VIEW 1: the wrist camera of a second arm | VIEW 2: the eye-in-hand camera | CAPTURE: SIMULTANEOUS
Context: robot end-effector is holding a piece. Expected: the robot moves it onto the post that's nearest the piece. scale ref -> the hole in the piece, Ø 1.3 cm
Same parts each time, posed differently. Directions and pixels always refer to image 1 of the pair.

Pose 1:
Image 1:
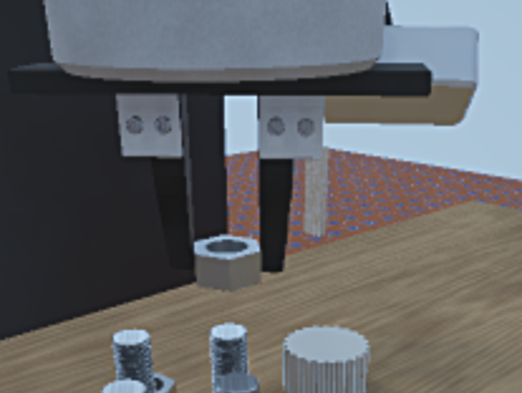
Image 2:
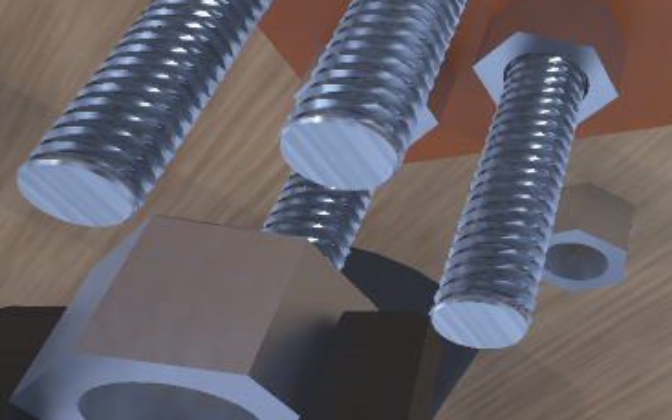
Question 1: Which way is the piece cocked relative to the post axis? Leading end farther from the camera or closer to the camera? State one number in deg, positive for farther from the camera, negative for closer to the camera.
1.4

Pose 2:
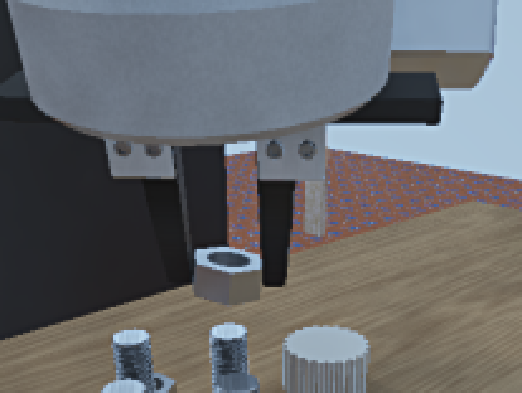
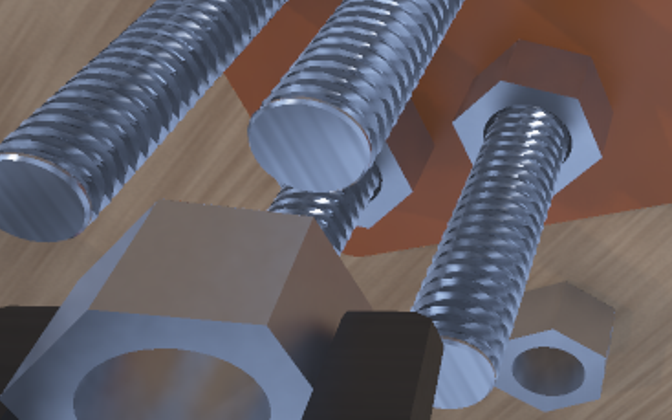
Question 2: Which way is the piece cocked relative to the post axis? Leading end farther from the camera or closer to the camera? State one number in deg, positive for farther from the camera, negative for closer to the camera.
1.3

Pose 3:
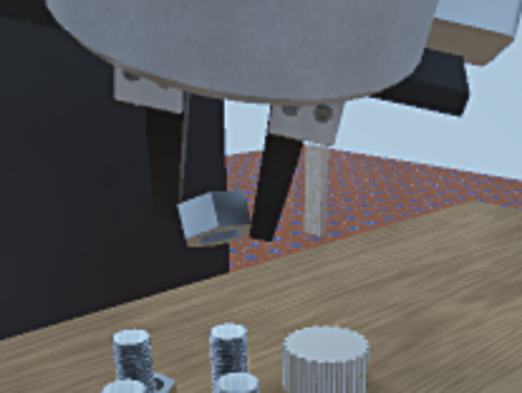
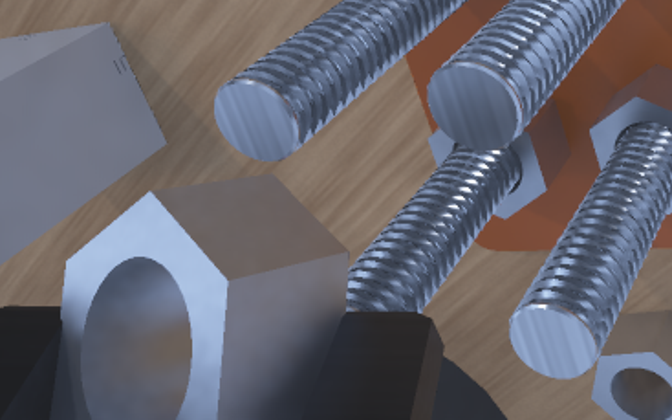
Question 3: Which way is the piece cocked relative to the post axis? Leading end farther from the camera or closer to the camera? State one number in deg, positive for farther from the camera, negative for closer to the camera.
-29.1

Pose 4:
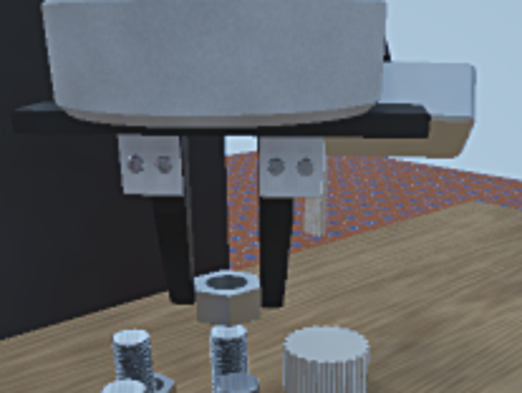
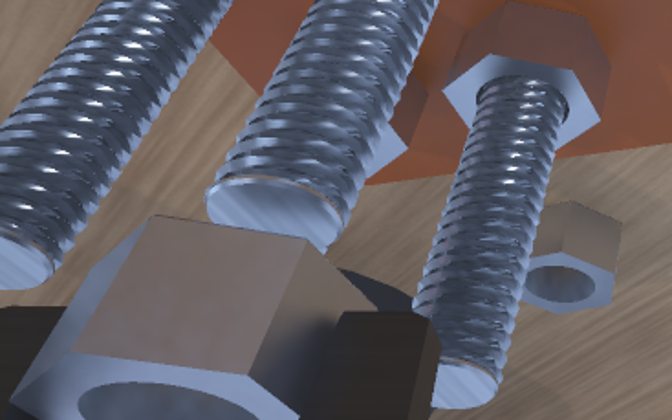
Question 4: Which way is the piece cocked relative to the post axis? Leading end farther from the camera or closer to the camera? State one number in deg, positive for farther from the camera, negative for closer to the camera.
0.0
